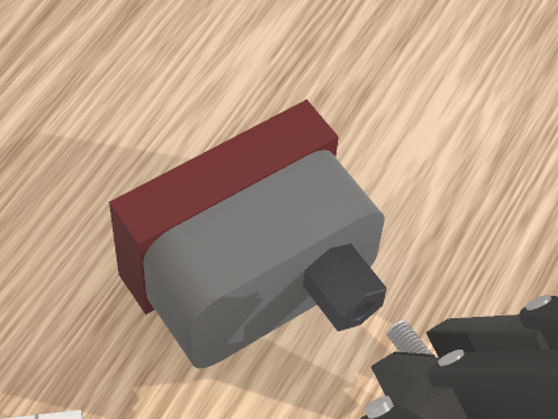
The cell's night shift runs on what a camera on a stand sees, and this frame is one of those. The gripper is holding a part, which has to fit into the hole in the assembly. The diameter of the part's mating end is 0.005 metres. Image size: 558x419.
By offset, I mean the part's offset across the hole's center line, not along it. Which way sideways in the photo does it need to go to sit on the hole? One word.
left

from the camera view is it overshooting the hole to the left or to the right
to the right

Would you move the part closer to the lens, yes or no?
Yes

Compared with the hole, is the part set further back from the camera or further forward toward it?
Further back
